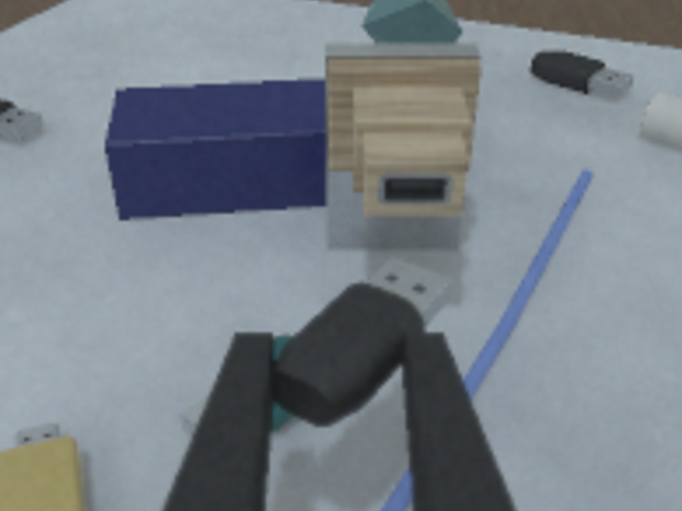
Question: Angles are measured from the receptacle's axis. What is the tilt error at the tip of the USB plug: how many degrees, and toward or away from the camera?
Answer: 7° away from the camera

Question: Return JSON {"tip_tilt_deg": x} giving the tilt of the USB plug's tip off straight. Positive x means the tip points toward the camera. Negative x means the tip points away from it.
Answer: {"tip_tilt_deg": -7}

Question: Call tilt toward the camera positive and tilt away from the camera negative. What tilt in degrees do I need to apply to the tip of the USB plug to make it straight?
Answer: +7°

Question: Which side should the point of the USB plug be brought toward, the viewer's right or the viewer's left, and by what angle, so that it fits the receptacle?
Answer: The viewer's left, 33°

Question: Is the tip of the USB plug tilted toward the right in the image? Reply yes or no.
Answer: yes

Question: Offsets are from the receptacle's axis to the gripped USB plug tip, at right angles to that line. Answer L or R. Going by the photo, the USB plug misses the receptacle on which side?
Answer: L
